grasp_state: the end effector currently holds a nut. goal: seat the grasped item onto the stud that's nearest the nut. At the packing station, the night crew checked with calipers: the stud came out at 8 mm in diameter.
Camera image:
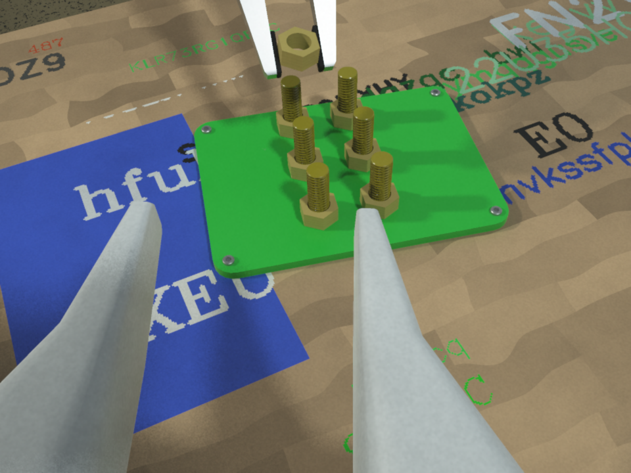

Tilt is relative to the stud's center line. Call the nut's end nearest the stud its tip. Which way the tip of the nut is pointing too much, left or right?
It points too much to the left.
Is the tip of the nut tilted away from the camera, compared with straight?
Yes
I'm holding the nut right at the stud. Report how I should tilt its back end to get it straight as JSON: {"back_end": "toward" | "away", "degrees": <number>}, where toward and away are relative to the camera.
{"back_end": "away", "degrees": 7}
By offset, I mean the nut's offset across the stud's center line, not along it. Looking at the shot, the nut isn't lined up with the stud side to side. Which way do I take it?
Right
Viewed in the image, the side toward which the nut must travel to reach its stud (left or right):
Right
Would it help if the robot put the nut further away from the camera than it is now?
No
